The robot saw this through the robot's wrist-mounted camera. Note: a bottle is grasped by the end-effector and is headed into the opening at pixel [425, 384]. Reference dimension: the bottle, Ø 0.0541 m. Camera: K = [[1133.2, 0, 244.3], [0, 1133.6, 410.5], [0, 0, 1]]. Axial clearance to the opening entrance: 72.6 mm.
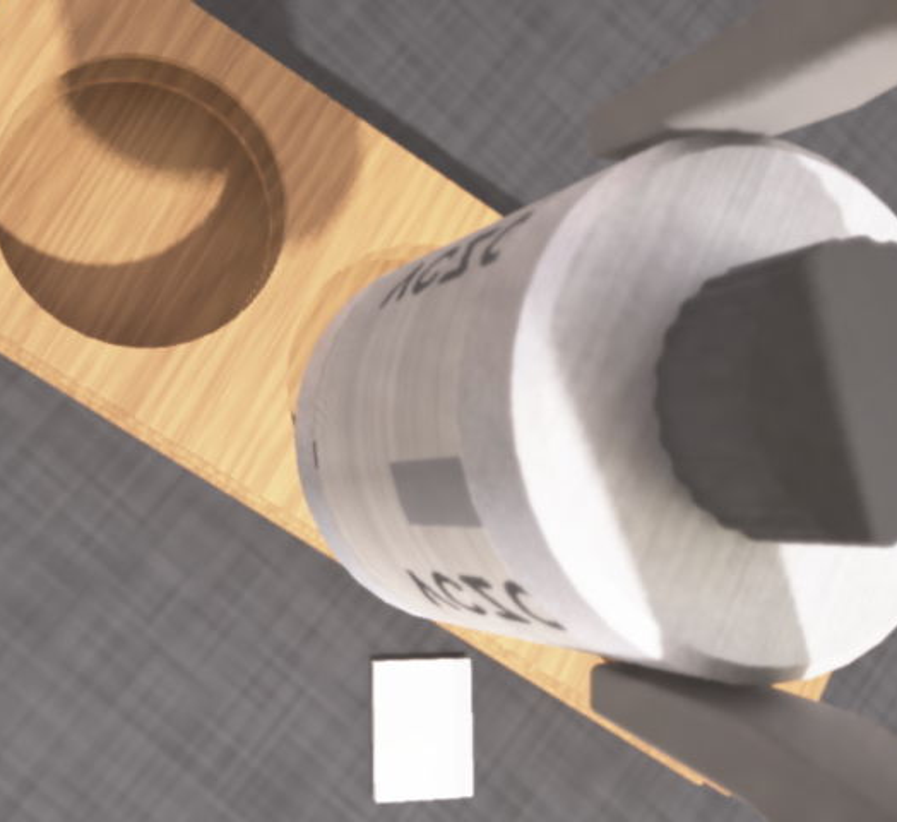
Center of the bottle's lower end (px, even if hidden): (460, 438)
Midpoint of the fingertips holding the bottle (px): (643, 410)
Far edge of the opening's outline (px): (552, 356)
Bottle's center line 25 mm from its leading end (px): (552, 428)
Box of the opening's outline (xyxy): [287, 243, 556, 528]
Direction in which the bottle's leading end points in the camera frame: [-0.29, 0.08, 0.95]
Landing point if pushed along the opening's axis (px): (320, 460)
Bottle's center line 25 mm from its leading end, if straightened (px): (540, 426)
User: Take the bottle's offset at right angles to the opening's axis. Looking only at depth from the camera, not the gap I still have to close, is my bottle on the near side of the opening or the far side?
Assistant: It's on the near side.
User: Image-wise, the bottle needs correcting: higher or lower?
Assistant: Higher
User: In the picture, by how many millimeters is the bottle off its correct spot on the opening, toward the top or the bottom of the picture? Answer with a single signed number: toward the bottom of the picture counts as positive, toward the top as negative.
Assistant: +10.7 mm
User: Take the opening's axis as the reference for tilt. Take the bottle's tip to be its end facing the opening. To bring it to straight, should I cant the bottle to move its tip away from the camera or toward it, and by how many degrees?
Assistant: Tip away from the camera, 3.8°
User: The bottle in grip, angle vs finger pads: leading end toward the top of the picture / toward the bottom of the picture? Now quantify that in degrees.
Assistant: Down, 4.5°
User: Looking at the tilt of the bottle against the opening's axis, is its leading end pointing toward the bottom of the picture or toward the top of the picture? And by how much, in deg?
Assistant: Up, 1.2°
